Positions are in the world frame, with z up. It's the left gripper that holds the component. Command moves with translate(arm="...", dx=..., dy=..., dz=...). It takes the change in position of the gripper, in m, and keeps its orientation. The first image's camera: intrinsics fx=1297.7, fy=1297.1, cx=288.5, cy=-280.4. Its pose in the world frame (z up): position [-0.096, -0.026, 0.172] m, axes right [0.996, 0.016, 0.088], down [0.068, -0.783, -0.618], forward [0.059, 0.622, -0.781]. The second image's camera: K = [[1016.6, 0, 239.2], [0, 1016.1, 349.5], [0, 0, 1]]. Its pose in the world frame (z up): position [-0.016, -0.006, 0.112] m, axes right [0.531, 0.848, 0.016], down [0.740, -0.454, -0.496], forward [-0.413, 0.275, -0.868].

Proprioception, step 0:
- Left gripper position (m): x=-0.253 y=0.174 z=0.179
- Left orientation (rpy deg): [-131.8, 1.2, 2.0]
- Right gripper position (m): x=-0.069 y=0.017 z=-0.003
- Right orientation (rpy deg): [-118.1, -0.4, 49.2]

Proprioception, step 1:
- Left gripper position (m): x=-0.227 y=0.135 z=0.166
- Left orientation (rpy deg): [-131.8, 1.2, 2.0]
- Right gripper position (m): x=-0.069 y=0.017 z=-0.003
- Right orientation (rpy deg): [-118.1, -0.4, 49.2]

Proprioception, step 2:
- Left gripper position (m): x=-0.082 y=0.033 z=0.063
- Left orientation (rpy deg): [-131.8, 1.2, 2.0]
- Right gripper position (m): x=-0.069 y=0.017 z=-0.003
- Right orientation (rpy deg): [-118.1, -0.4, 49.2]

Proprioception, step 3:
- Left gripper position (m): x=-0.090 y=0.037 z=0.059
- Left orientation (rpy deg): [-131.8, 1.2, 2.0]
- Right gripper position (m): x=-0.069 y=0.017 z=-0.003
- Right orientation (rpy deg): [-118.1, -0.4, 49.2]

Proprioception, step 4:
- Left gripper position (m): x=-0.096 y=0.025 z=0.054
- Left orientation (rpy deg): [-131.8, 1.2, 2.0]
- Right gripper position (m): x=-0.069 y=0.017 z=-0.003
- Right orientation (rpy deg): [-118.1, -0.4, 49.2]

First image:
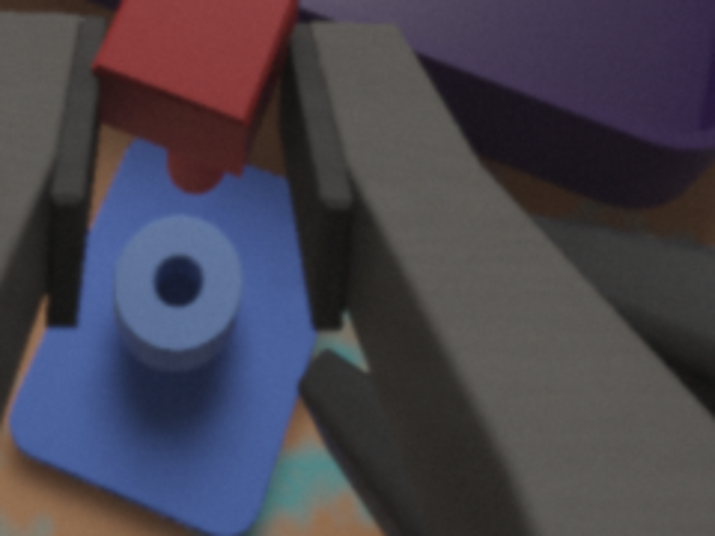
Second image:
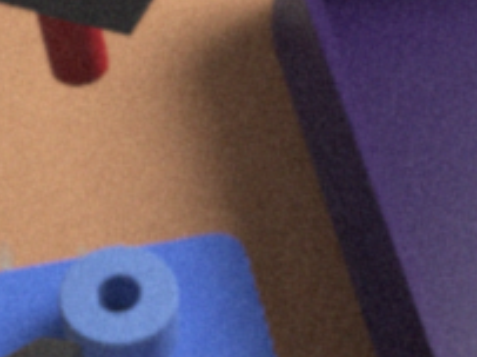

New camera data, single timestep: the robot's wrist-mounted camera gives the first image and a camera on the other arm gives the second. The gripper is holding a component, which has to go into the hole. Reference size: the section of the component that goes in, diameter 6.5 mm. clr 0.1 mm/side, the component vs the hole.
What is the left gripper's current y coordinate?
0.025
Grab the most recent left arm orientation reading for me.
[-131.8, 1.2, 2.0]
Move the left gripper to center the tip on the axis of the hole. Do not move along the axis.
translate(arm="left", dx=-0.001, dy=0.000, dz=0.000)
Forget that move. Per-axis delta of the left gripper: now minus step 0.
x=0.157 y=-0.149 z=-0.125
